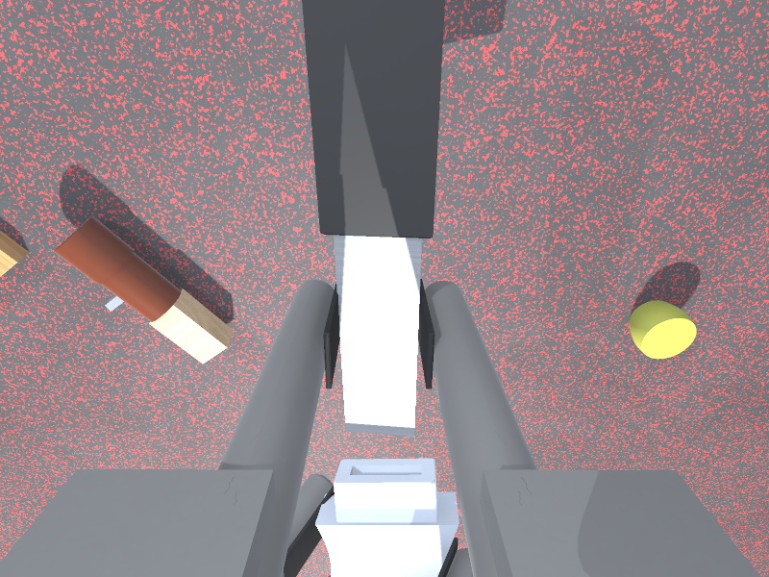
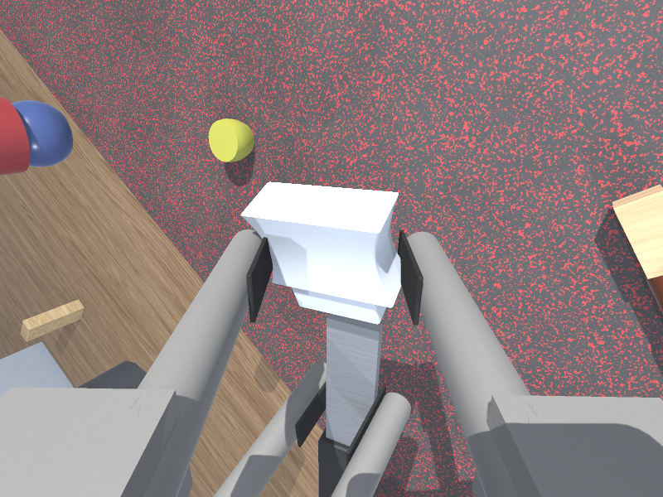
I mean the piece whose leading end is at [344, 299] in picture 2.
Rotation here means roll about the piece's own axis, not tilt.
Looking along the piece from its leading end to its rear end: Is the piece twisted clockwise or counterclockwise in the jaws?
counterclockwise

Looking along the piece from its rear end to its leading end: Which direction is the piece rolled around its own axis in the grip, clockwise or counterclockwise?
clockwise

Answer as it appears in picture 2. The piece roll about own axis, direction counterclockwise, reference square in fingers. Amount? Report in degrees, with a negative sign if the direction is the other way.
-23.1

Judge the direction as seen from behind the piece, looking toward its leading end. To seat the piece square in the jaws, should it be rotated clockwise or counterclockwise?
counterclockwise
